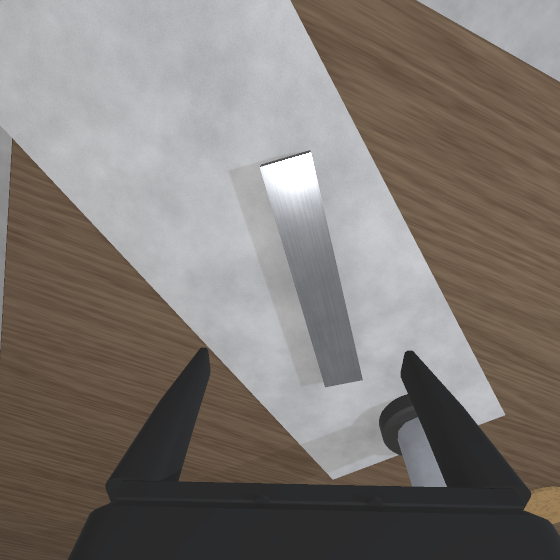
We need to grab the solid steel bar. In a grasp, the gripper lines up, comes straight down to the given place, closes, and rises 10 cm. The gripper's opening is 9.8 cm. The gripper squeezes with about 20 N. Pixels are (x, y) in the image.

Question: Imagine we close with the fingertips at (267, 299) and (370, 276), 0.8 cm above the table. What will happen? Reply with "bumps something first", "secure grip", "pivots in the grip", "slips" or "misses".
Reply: secure grip
